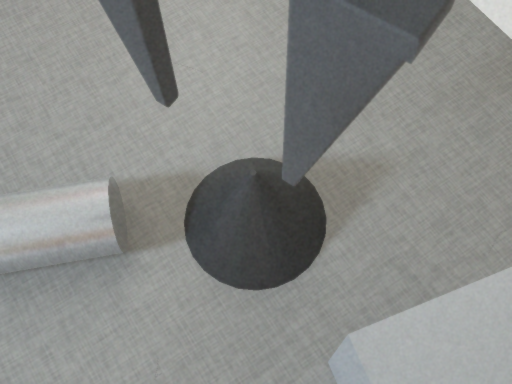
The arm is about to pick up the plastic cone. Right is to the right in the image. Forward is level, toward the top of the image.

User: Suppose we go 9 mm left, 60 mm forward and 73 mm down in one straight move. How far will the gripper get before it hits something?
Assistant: All the way
